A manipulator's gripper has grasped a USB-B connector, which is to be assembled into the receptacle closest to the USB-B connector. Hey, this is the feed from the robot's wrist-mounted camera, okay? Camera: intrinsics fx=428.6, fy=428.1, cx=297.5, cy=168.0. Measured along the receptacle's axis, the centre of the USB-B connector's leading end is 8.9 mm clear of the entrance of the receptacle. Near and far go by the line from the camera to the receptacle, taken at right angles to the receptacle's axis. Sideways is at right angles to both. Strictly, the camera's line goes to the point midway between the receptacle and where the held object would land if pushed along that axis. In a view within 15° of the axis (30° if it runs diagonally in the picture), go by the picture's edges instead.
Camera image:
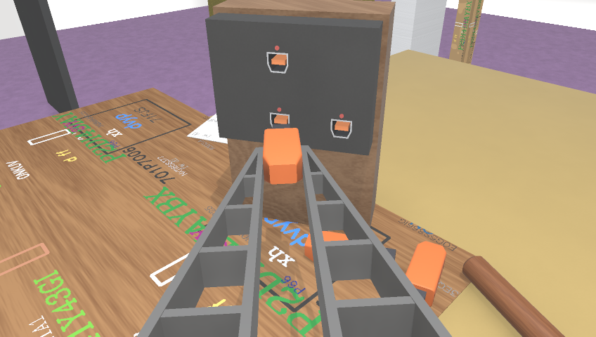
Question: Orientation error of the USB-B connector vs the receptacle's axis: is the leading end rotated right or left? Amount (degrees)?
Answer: left, 12°
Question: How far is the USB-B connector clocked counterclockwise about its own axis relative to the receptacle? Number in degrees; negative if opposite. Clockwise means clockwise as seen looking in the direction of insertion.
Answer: 1
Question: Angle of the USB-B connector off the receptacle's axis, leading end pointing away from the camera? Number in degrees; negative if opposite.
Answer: 16
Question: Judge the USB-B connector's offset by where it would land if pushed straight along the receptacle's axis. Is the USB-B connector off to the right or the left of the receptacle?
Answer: It's off to the right.
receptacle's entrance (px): (279, 122)
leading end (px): (281, 131)
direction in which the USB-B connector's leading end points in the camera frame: [-0.05, -0.42, 0.91]
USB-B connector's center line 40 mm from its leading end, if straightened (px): (250, 175)
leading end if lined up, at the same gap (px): (274, 130)
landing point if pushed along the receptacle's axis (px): (286, 123)
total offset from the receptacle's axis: 3.6 mm
